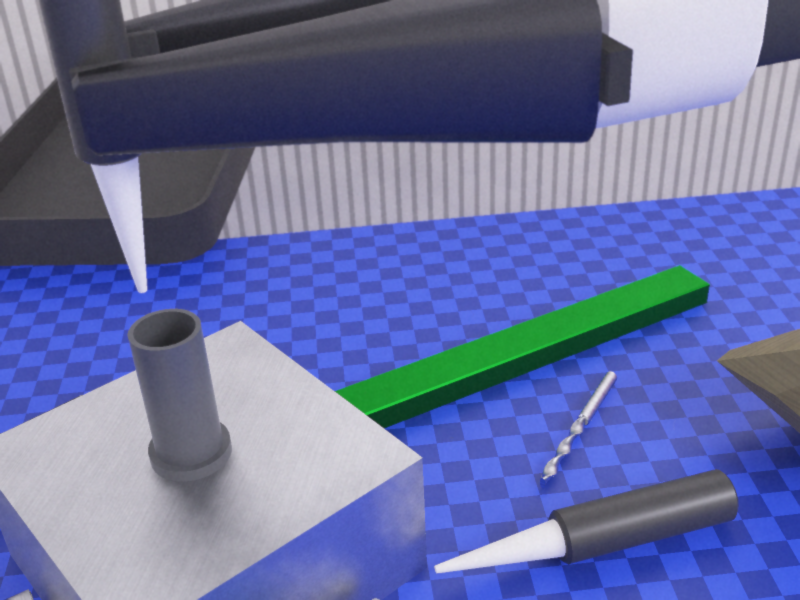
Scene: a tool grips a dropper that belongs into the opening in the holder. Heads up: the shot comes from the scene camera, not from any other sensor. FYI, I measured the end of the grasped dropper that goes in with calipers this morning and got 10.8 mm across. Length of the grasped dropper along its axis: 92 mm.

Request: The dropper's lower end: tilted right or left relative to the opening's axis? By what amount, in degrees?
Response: 0°
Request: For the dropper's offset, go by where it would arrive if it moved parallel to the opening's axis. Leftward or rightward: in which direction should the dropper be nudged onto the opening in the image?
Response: Rightward
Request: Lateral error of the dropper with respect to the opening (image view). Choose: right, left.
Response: Left
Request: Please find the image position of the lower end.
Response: (142, 290)
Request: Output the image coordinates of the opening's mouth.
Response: (164, 328)
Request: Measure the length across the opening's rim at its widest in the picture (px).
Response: 64 px
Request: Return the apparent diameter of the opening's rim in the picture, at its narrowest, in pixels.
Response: 34 px
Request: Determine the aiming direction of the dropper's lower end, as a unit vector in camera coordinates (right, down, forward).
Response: [0.03, 0.82, 0.57]
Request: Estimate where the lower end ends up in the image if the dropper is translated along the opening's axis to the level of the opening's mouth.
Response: (151, 331)
